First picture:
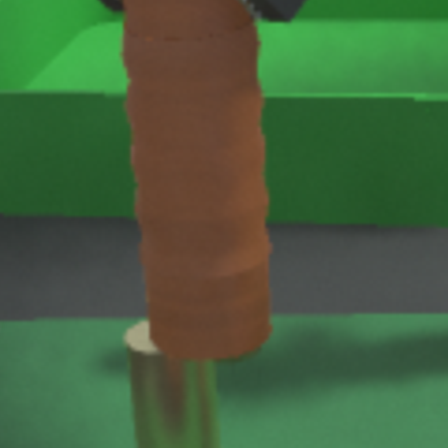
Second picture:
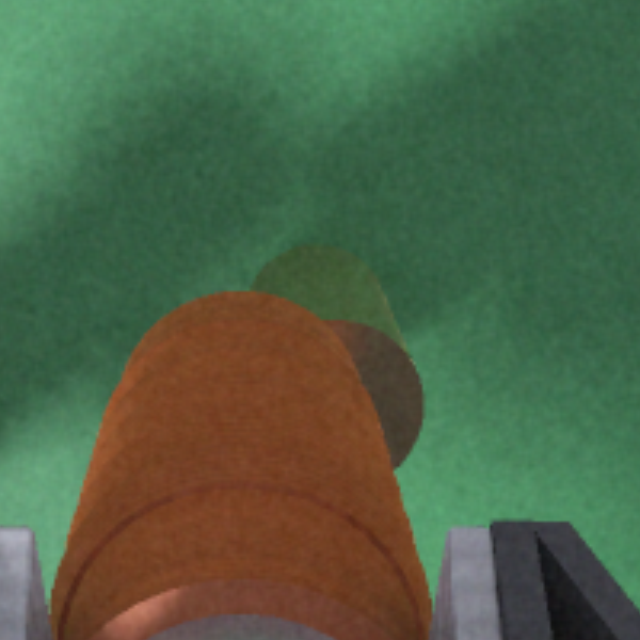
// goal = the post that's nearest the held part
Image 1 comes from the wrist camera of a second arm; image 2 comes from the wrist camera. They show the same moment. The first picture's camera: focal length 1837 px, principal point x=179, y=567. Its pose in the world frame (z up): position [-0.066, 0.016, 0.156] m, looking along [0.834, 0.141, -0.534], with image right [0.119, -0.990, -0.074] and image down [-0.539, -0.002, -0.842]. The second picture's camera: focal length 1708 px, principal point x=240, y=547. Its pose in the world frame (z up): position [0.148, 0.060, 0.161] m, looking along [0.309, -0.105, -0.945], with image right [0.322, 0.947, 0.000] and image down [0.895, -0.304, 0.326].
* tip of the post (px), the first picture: x=169, y=334
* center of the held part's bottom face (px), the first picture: x=210, y=334
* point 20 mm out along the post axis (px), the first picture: x=158, y=207
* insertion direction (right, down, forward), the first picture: [0.07, 0.84, 0.53]
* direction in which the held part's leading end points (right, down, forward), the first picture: [0.07, 0.84, 0.53]
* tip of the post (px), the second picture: x=334, y=408
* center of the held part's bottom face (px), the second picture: x=240, y=412
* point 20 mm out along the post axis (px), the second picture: x=351, y=488
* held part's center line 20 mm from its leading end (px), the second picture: x=240, y=494
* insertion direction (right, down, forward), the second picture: [0.00, -0.33, 0.95]
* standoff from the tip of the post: 0.9 mm
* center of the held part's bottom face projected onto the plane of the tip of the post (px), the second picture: x=240, y=409
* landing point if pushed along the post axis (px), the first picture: x=211, y=340
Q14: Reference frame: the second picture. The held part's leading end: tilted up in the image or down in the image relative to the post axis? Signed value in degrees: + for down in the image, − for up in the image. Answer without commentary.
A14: 0.0
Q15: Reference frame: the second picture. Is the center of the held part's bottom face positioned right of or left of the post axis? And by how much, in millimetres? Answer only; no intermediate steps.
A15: left, 6.9 mm
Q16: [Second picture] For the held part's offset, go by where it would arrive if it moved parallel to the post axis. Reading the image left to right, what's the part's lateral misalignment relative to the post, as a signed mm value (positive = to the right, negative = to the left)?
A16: -6.9 mm
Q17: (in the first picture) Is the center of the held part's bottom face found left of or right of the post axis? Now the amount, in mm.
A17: right, 6.2 mm
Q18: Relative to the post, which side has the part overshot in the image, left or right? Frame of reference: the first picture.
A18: Right
